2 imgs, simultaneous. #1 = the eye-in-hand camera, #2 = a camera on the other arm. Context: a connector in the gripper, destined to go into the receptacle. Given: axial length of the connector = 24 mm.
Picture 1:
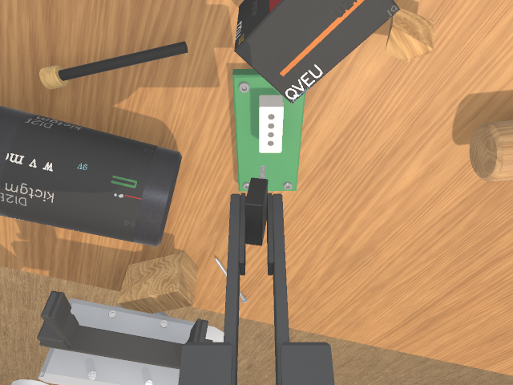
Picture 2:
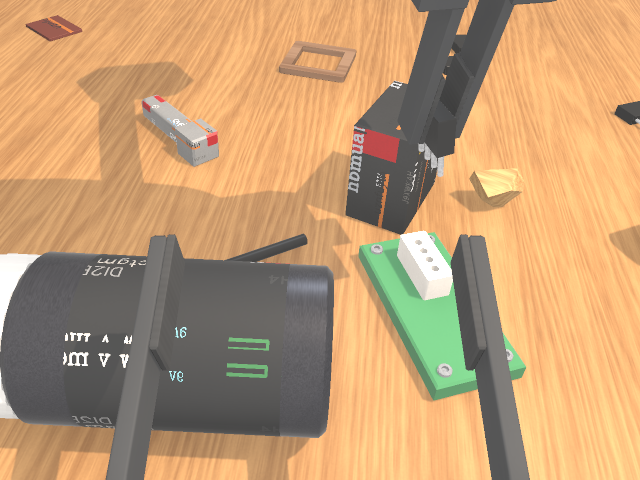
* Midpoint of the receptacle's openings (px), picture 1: (270, 130)
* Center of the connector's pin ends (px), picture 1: (263, 182)
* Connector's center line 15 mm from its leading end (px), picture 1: (257, 208)
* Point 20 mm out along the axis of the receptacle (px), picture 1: (272, 156)
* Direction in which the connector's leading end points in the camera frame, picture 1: [0.16, -0.68, 0.72]
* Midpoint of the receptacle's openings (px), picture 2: (426, 254)
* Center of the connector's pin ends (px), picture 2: (430, 162)
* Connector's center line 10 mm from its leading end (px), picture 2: (431, 138)
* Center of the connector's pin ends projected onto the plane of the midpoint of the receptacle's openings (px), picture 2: (412, 250)
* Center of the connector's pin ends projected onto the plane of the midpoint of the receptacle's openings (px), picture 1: (262, 124)
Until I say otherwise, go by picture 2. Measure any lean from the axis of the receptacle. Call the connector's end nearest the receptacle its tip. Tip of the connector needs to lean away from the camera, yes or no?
No
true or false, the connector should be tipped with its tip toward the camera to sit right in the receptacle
true
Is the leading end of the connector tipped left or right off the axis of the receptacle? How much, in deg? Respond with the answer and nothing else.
7° right
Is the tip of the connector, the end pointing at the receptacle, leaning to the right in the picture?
Yes
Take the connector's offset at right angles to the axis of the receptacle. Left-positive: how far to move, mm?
-5.6 mm
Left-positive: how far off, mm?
5.6 mm
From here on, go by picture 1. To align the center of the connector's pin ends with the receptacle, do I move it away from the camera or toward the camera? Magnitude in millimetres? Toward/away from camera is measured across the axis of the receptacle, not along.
3.9 mm away
